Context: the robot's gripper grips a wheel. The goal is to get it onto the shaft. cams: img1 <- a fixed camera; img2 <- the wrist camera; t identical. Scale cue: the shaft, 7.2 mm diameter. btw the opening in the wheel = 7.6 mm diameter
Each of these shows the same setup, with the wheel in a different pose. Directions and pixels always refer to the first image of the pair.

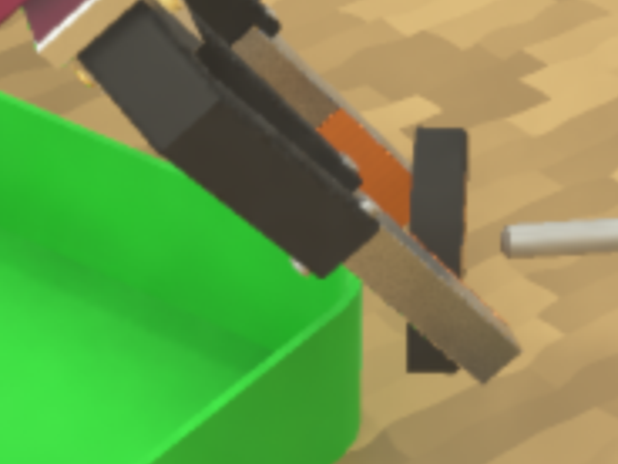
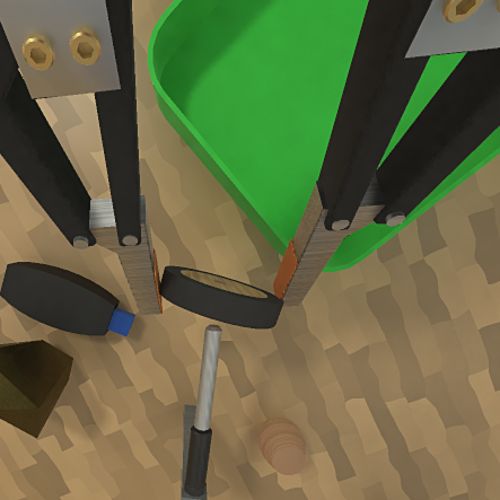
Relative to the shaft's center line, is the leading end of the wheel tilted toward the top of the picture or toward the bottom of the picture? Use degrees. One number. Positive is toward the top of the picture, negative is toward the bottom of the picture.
-6
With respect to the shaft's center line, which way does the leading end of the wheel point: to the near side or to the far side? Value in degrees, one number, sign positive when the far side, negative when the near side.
-9

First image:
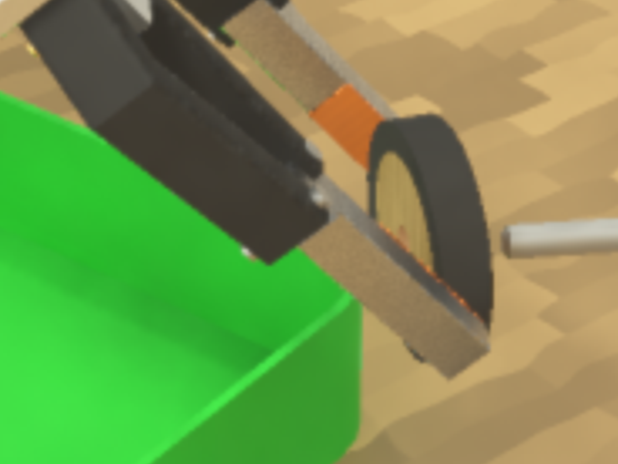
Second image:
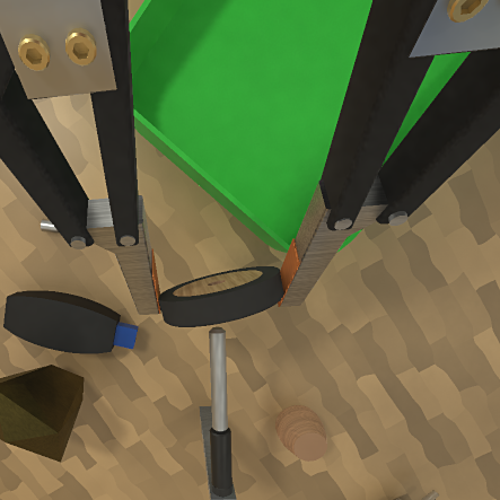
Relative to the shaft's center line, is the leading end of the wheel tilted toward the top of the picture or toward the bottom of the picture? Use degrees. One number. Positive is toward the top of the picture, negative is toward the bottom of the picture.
6
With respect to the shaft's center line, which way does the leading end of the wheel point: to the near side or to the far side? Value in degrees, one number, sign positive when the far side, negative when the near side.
9

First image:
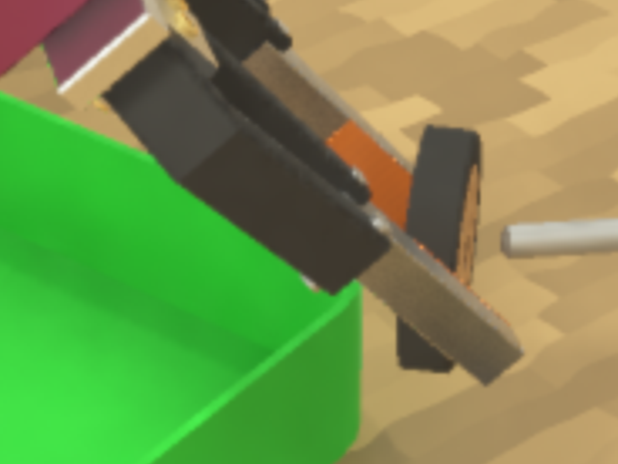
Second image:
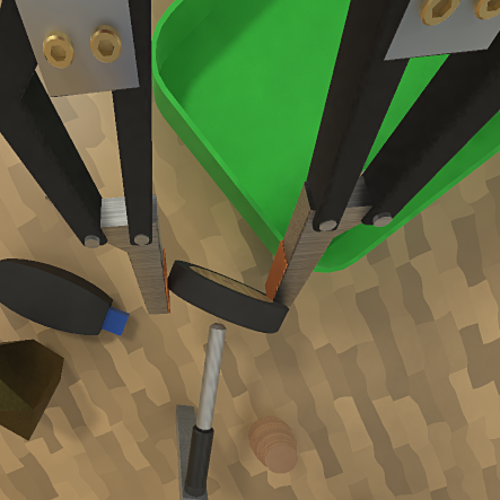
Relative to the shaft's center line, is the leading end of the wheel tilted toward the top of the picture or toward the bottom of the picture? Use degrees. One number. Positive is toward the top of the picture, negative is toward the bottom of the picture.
-10
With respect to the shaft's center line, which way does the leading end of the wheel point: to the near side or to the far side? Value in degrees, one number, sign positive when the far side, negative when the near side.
-13

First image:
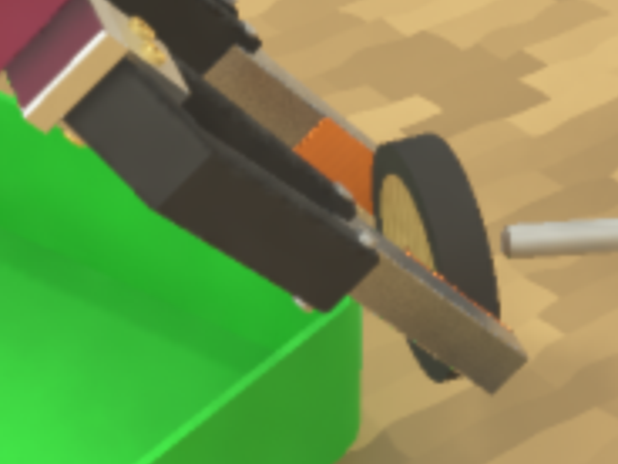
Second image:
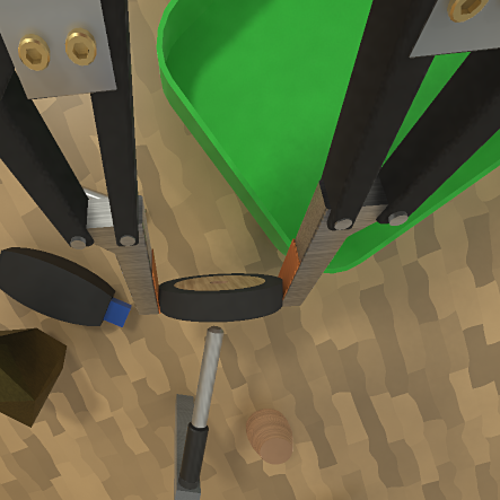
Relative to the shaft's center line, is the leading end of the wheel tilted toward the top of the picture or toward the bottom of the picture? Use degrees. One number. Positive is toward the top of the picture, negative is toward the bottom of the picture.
9
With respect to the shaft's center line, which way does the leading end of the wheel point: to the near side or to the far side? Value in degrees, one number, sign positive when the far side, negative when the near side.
7

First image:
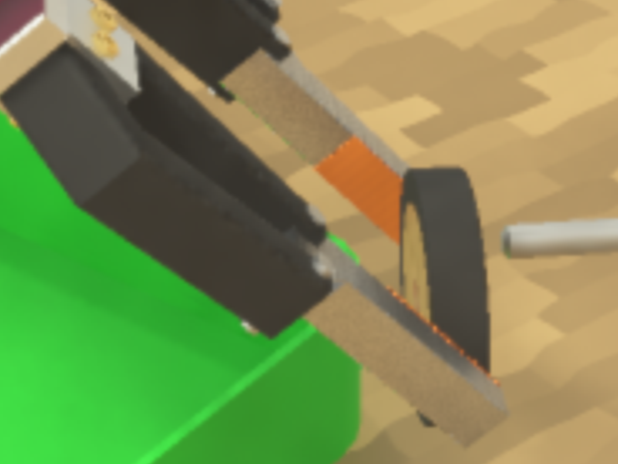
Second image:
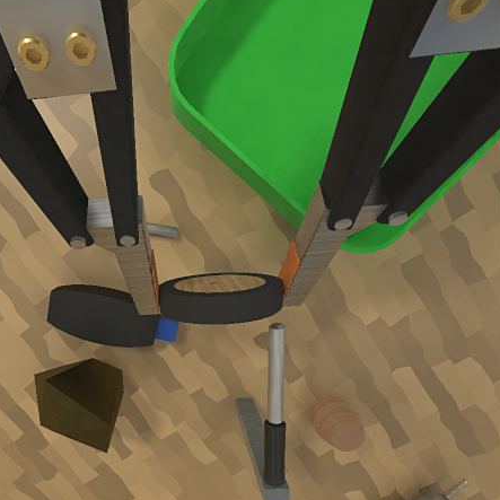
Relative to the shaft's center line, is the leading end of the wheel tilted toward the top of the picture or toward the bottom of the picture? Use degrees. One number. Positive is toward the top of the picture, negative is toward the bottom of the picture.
0
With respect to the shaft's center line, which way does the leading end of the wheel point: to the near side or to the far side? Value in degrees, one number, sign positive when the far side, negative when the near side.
0

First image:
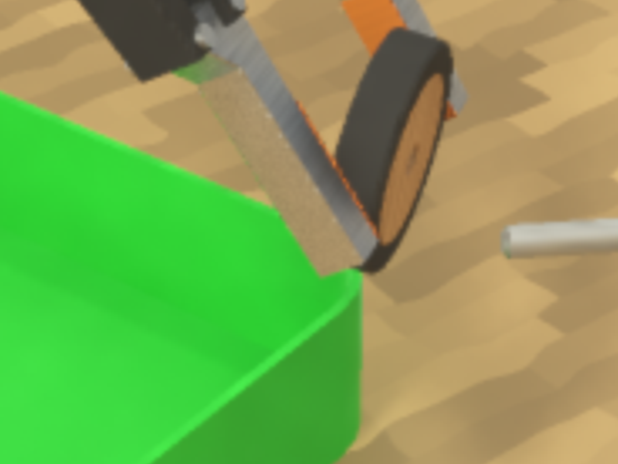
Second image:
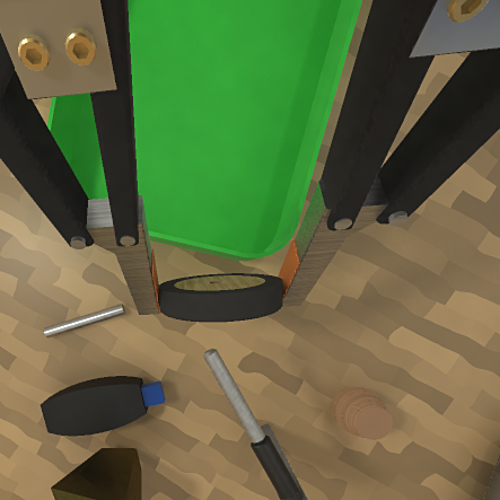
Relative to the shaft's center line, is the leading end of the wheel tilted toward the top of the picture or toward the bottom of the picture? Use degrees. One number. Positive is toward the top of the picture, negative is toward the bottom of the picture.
-21
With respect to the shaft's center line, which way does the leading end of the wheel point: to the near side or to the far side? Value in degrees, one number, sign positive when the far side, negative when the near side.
-18
